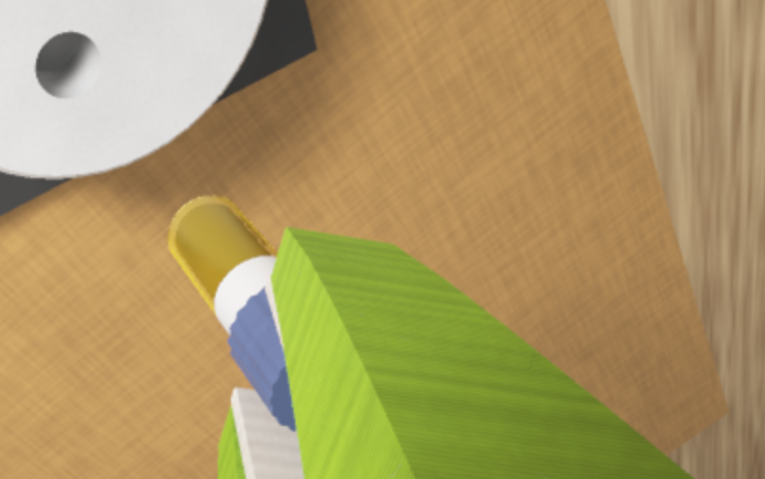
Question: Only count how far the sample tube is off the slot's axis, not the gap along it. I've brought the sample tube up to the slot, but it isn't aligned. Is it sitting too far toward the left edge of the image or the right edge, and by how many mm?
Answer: The right edge, 0.9 mm
